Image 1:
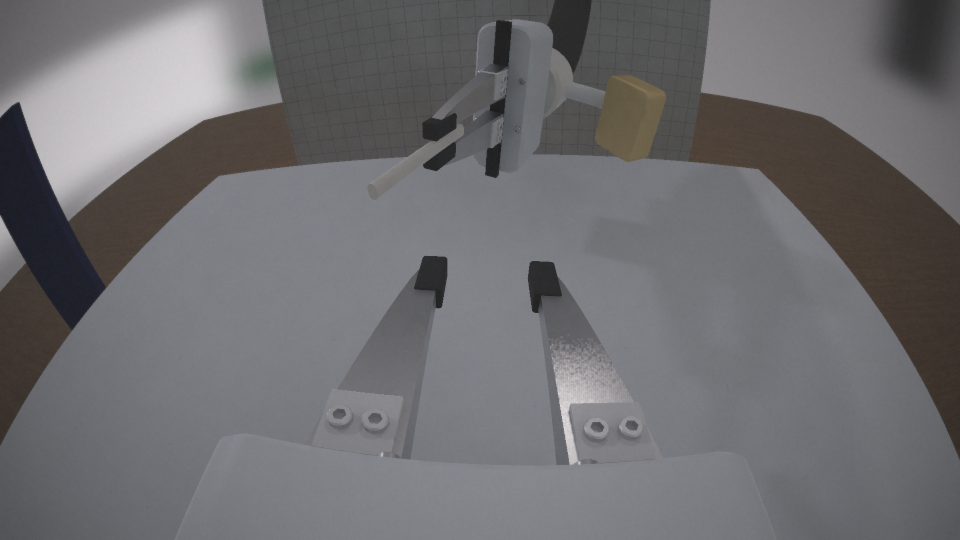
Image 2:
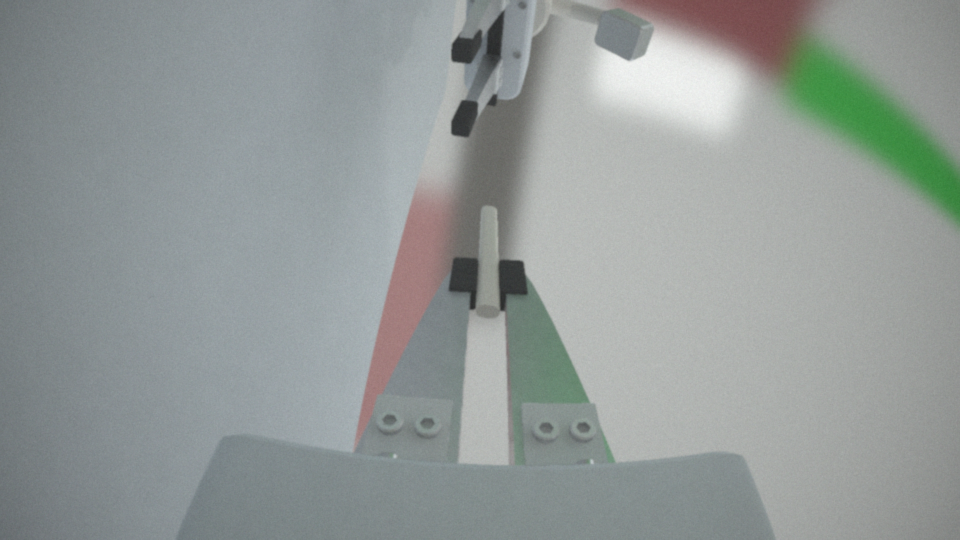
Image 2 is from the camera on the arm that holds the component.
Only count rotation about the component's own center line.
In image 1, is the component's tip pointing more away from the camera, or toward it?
toward
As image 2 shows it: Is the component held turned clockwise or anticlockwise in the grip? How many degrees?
clockwise, 6°
